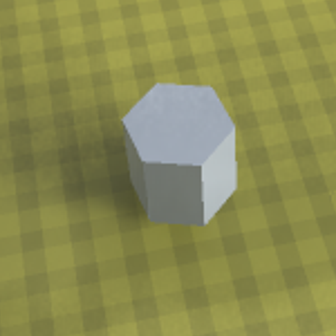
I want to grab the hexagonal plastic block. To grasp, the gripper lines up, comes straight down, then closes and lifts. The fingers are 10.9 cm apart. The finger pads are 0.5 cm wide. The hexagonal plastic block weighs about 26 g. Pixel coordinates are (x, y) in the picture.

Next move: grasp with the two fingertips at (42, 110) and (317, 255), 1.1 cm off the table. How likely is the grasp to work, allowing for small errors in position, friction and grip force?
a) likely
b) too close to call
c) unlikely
a
